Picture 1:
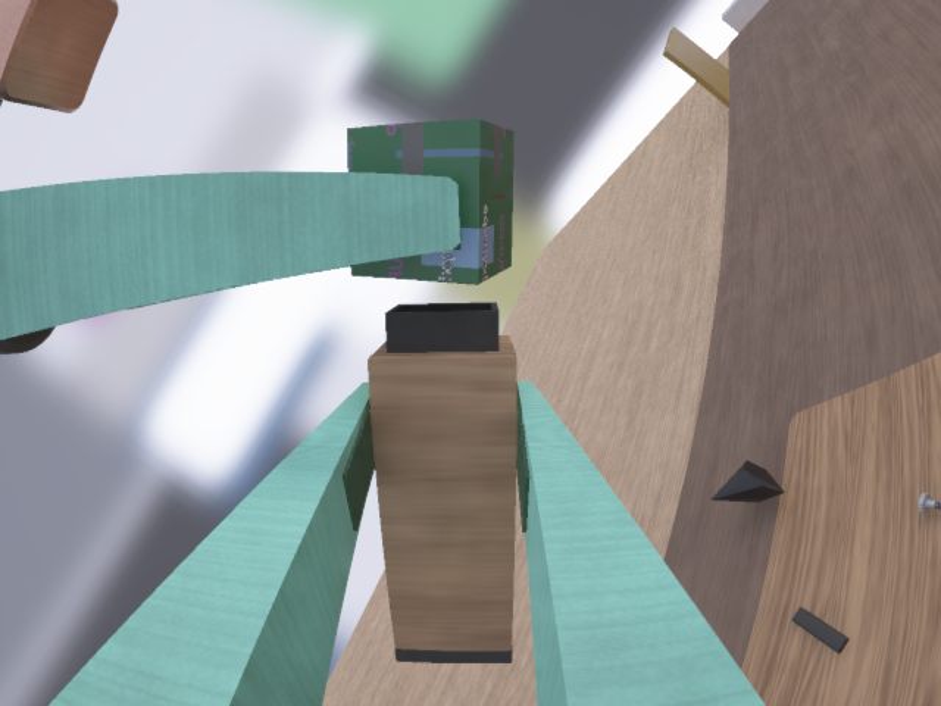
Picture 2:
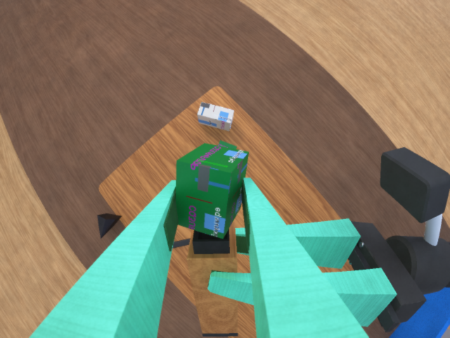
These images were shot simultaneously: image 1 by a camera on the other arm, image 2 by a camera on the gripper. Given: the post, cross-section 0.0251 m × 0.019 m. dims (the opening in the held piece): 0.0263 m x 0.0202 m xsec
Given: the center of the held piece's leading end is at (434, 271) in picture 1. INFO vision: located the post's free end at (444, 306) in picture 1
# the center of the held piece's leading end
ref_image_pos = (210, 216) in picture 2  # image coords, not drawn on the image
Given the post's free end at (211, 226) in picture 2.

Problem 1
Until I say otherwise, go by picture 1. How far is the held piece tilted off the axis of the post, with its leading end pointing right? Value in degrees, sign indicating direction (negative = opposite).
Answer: -1
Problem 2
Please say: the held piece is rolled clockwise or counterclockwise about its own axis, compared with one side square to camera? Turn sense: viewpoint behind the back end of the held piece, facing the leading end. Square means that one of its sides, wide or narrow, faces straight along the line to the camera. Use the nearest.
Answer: clockwise
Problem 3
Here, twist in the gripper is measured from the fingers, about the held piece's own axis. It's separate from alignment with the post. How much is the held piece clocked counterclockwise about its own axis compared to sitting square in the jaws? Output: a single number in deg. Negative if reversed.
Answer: -19
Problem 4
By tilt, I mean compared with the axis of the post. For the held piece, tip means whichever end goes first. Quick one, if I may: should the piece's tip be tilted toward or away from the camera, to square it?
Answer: Toward
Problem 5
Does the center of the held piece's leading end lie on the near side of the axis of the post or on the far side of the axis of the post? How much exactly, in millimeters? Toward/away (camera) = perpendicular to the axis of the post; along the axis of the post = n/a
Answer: far side, 0.2 mm
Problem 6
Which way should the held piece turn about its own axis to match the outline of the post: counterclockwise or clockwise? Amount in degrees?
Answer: counterclockwise, 19°
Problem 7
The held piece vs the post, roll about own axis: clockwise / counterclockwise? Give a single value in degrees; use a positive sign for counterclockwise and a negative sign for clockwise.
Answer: -19
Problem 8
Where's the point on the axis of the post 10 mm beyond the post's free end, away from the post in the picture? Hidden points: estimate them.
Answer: (443, 264)
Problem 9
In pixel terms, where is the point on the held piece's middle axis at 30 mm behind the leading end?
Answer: (433, 142)
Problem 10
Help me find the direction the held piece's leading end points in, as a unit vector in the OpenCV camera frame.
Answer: [-0.01, 0.95, 0.33]
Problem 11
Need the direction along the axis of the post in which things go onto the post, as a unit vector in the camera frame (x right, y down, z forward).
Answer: [0.02, 0.98, 0.19]
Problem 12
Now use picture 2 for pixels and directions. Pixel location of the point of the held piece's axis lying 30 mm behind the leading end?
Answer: (215, 162)
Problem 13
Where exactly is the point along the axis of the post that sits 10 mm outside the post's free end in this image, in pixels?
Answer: (210, 211)
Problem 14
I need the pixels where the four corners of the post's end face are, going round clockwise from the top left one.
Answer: (196, 213), (228, 213), (229, 240), (192, 241)
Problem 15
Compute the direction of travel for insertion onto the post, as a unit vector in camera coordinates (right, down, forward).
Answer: [0.04, 0.91, 0.41]
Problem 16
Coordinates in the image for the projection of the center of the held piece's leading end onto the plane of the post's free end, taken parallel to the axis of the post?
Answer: (211, 228)
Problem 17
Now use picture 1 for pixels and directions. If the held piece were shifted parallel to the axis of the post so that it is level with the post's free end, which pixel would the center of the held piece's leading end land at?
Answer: (435, 307)
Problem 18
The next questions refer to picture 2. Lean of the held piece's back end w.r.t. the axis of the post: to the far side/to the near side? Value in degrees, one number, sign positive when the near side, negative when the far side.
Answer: -1
